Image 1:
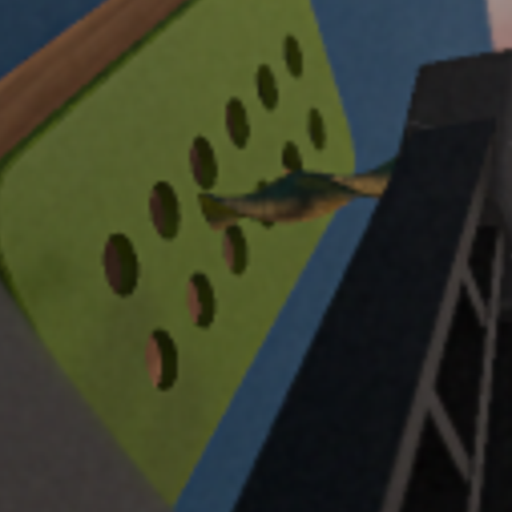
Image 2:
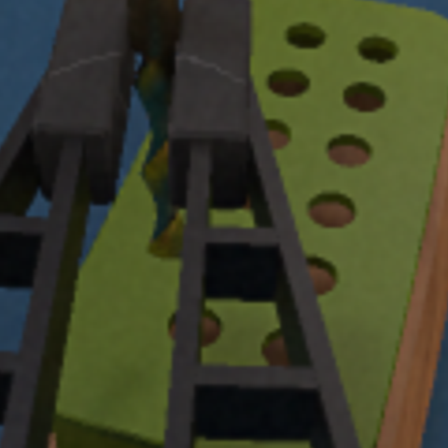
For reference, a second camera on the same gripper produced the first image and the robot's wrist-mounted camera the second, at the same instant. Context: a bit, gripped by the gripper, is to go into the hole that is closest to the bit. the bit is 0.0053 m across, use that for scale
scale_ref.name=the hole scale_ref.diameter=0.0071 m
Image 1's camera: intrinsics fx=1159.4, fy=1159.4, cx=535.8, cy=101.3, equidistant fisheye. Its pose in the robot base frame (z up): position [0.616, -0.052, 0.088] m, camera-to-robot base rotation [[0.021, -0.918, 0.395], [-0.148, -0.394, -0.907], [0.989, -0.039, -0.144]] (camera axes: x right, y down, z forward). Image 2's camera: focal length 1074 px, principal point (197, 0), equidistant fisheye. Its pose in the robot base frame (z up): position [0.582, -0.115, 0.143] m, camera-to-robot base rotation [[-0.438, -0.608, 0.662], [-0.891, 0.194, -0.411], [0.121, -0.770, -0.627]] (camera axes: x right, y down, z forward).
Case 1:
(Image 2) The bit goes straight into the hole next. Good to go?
No. Shift the bit 3.1 mm right and 3.0 mm closer to the camera. Then guide it straight in.

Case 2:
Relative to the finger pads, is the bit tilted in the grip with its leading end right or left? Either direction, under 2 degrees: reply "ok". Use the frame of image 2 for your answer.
ok
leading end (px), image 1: (208, 212)
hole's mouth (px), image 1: (121, 264)
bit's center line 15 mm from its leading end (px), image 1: (338, 189)
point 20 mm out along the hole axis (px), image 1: (283, 243)
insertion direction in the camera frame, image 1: [-0.97, 0.16, 0.19]
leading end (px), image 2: (168, 252)
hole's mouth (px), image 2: (194, 326)
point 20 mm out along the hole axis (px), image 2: (193, 227)
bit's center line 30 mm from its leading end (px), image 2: (157, 64)
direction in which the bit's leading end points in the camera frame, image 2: [0.02, 0.81, 0.58]
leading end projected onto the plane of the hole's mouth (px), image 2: (170, 309)
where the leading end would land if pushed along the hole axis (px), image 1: (115, 225)
